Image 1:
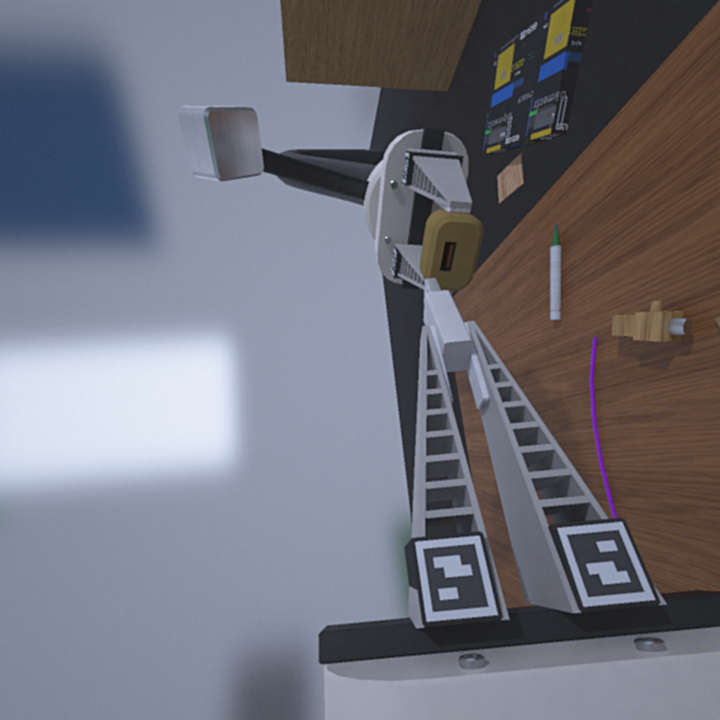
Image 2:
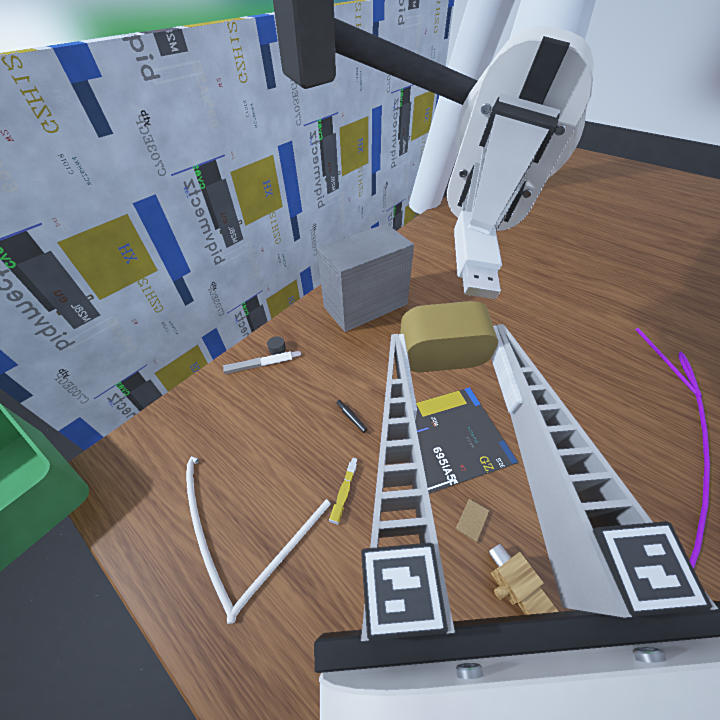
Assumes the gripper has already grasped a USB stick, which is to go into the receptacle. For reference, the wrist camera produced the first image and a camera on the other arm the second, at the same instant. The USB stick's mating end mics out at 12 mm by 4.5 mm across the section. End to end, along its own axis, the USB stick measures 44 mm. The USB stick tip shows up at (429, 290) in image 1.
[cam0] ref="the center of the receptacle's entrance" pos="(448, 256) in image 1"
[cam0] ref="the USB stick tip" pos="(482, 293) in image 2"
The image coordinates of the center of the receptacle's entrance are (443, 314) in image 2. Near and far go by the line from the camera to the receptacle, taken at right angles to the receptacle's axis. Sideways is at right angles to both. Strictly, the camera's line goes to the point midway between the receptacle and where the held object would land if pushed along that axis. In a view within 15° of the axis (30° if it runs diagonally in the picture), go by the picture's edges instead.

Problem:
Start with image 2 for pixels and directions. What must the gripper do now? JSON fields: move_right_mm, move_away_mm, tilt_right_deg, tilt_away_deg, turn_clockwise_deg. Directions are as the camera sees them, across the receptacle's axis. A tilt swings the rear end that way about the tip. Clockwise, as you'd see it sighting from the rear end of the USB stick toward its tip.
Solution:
{"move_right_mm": -15.2, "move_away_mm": 0.5, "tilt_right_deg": -8, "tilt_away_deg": -7, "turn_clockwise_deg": 9}
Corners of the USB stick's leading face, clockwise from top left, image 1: (425, 278), (435, 277), (433, 301), (423, 302)
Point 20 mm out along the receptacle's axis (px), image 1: (459, 271)
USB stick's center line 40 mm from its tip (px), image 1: (453, 349)
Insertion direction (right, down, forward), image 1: [-0.01, -0.52, 0.85]
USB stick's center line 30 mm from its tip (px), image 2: (475, 242)
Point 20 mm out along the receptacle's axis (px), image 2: (433, 275)
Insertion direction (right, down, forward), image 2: [0.08, 0.85, -0.53]
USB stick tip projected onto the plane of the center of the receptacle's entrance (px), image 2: (484, 300)
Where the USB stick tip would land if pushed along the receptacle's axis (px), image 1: (428, 287)
